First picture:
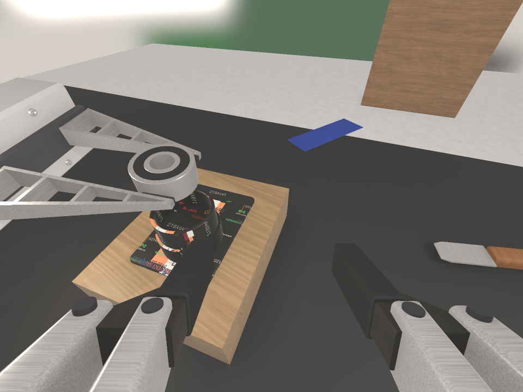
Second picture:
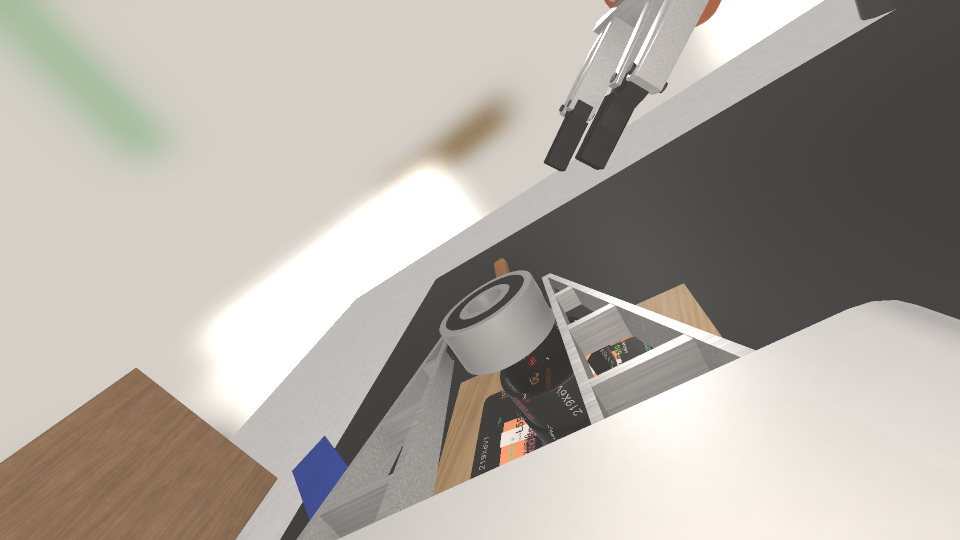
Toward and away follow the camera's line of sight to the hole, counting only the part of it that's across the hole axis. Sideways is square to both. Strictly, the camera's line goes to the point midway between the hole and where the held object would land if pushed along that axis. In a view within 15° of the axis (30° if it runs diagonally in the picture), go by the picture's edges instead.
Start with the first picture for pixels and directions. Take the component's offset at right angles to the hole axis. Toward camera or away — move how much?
10 mm toward the camera.

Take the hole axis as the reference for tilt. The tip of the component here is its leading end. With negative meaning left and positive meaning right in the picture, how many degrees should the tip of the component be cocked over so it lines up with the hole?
1.6°

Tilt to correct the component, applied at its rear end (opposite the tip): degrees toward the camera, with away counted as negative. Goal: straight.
-5.9°

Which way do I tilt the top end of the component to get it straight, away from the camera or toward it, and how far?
Away from the camera, 5.9 degrees

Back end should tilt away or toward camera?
away

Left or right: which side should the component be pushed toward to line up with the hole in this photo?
right

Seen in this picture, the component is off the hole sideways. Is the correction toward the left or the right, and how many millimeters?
Toward the right, 3 mm

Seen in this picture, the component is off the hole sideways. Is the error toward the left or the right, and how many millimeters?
Toward the left, 3 mm
